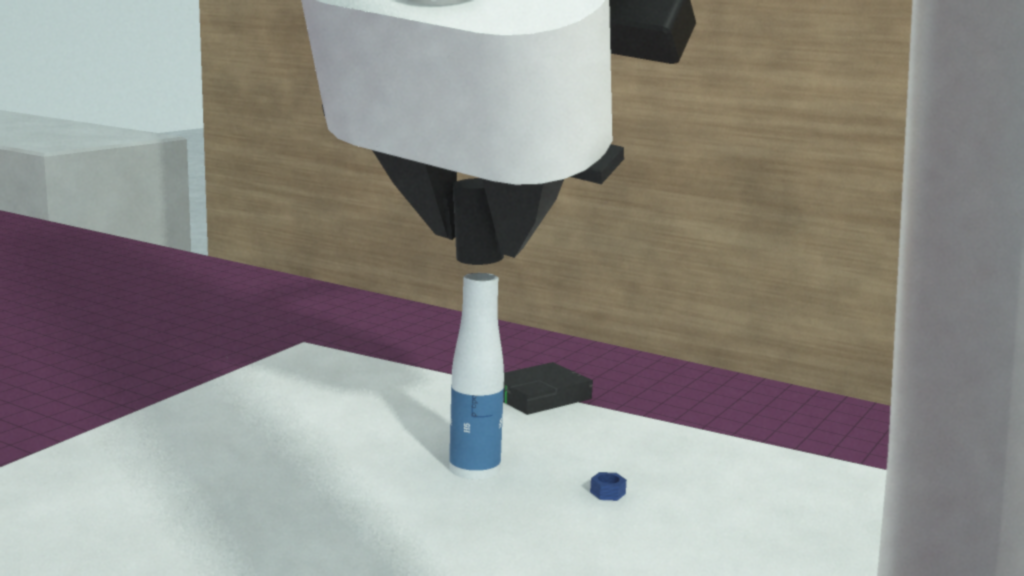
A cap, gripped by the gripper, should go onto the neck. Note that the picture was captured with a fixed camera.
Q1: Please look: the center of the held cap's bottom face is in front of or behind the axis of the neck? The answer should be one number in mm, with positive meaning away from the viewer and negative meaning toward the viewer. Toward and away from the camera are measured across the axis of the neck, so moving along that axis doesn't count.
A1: -0.8
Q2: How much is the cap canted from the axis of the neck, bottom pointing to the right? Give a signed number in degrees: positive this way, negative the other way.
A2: 4
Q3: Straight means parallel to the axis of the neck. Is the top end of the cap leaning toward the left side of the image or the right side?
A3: Left side
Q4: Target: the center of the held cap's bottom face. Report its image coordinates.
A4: (480, 258)
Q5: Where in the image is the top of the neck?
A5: (480, 276)
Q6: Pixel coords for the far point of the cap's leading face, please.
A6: (480, 251)
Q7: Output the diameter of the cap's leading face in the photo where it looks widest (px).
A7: 48
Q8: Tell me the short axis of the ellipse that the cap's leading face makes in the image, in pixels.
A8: 13
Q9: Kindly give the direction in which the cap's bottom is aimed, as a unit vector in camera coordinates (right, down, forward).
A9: [0.03, 0.95, 0.31]
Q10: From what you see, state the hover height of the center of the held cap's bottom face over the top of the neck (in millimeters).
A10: 8.0
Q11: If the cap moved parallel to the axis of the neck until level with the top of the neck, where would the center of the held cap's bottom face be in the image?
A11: (479, 277)
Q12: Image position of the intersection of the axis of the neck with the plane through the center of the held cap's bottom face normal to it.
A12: (481, 257)
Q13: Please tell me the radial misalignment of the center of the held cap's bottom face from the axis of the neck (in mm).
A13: 1.0
